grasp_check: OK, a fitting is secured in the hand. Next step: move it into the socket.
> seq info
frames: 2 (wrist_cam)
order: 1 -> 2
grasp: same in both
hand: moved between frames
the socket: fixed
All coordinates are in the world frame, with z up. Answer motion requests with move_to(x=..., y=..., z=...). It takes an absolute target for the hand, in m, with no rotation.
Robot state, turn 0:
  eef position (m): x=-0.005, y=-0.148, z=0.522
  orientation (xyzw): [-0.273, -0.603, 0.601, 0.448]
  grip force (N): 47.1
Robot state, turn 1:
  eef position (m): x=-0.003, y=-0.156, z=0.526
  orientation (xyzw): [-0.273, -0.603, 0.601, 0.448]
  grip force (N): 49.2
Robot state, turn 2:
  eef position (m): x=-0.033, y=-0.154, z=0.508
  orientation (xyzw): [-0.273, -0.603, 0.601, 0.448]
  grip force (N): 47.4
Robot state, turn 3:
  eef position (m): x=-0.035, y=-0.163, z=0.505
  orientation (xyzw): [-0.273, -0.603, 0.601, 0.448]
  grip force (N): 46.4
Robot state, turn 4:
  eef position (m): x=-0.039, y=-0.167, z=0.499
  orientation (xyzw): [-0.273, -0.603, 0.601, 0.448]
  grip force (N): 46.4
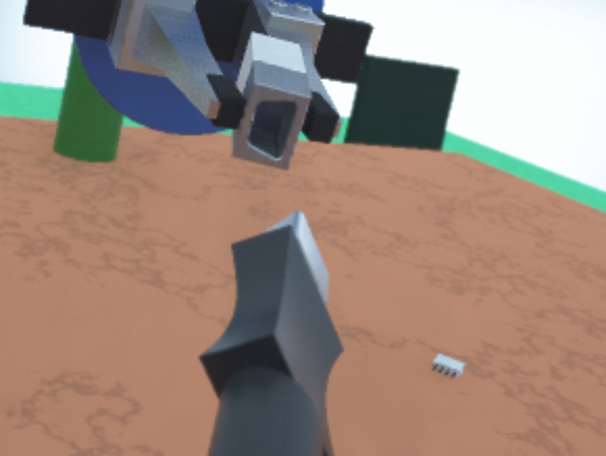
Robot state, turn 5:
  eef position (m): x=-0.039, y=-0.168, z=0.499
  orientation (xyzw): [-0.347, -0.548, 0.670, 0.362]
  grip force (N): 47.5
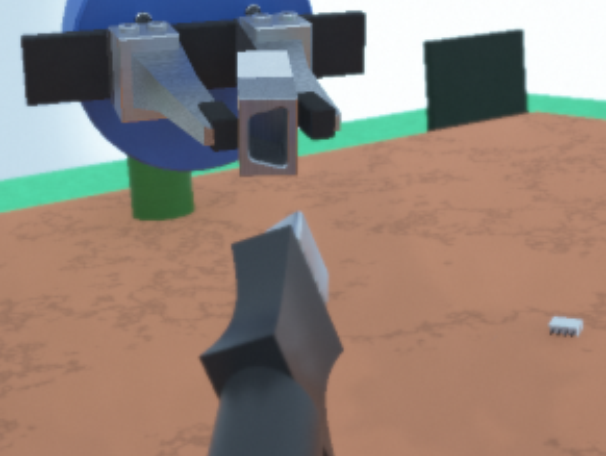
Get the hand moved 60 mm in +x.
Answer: move_to(x=0.021, y=-0.168, z=0.499)
